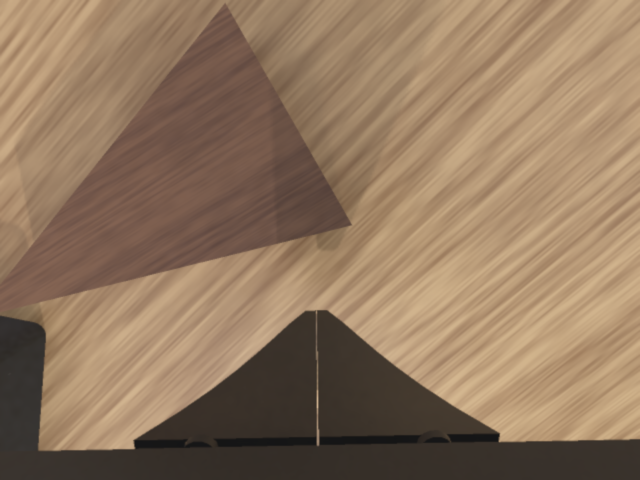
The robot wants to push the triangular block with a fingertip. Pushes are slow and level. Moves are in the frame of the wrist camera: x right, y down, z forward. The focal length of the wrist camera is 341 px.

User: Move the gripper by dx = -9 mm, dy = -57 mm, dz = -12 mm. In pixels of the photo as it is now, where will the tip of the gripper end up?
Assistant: [291, 162]

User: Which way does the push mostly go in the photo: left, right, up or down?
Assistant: up

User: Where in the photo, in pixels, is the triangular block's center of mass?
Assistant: [194, 189]

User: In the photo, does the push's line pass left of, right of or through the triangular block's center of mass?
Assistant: Right of it

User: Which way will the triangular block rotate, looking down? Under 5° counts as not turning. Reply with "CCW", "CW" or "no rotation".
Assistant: CCW
